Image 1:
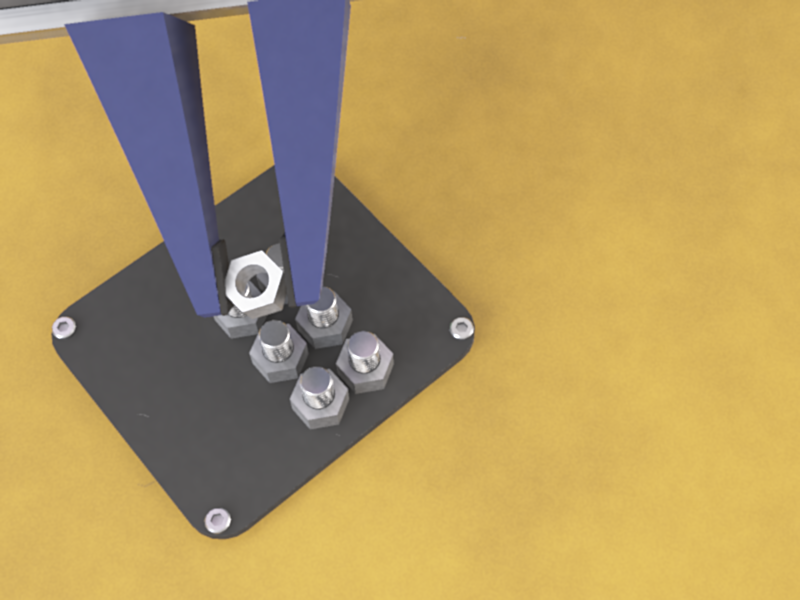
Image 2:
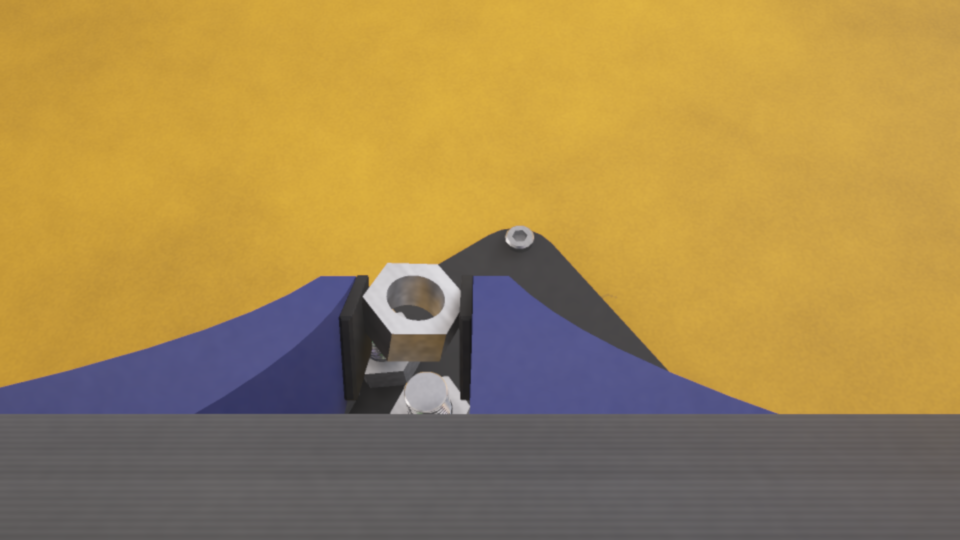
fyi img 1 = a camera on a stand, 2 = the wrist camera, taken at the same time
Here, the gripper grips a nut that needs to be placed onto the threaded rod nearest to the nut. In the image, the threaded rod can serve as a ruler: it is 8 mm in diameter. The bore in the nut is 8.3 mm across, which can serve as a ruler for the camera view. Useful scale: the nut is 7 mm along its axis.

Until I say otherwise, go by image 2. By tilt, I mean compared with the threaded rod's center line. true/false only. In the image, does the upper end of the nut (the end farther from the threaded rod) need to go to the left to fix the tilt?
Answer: true
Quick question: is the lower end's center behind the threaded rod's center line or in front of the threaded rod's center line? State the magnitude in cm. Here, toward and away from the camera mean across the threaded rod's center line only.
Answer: 0.00 cm
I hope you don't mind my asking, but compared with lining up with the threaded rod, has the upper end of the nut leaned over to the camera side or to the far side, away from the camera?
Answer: Far side
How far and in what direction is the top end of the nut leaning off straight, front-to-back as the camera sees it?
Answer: 6.5° away from the camera
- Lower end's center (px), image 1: (261,289)
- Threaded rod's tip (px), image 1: (274,333)
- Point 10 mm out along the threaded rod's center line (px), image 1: (269,315)
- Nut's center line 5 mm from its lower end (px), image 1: (254,283)
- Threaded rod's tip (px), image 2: (425,391)
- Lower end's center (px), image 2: (410,326)
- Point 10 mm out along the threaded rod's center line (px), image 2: (419,366)
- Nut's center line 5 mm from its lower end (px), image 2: (414,305)
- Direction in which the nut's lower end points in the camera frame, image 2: [-0.18, 0.66, 0.73]
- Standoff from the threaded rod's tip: 2.37 cm
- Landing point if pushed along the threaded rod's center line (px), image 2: (425,391)
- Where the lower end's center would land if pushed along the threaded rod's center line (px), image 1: (273,333)
